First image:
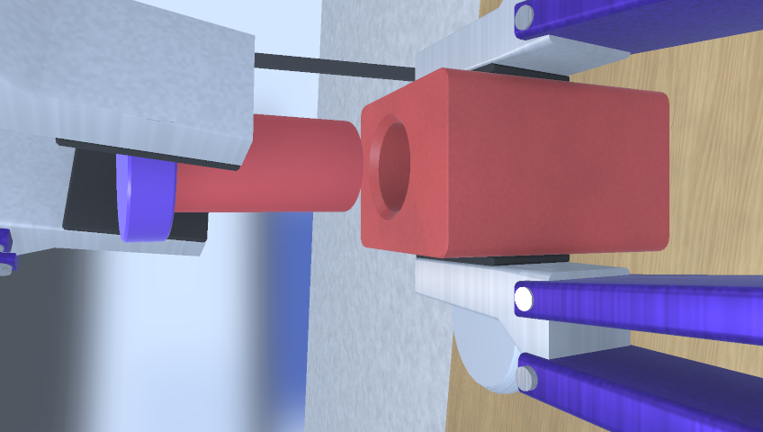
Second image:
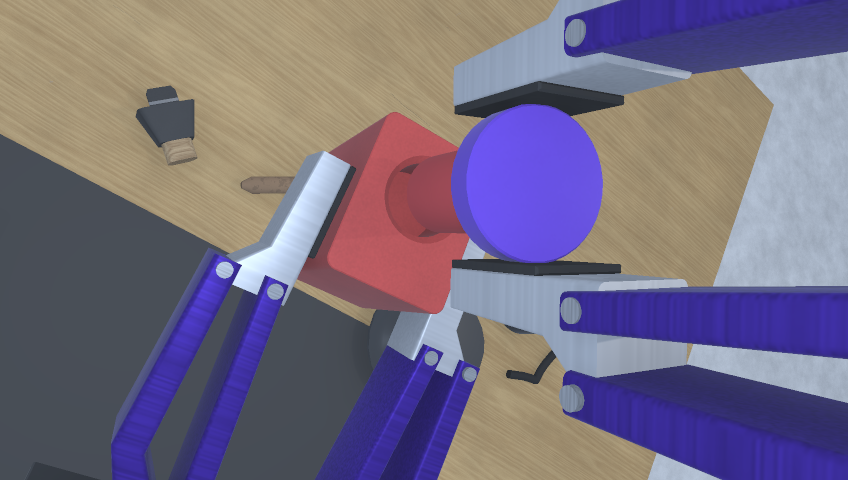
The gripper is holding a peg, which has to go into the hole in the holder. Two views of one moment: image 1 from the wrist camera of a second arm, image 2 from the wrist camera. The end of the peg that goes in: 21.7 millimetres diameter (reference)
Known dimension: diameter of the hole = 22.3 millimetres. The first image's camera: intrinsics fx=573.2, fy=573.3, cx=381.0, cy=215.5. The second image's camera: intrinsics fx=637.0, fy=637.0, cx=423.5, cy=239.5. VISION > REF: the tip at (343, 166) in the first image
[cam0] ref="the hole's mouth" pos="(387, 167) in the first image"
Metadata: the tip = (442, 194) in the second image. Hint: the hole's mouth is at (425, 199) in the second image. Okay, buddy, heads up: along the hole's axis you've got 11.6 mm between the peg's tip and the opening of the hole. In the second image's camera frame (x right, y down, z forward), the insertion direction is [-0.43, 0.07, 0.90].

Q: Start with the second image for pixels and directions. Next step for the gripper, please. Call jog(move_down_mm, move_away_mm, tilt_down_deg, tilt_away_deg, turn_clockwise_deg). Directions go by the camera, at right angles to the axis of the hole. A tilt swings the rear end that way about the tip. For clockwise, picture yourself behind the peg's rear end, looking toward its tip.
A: jog(0.1, 0.2, -4, 4, 0)
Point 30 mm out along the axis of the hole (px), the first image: (266, 162)
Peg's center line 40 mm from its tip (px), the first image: (167, 160)
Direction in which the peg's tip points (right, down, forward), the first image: [0.88, -0.01, 0.47]
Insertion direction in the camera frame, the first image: [0.93, 0.00, 0.38]
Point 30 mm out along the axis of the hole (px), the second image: (476, 184)
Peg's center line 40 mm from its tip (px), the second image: (517, 186)
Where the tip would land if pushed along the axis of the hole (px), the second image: (424, 199)
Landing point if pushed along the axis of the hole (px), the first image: (387, 168)

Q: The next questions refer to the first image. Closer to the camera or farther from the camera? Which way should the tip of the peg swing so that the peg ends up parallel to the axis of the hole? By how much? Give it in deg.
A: Closer, 6 degrees
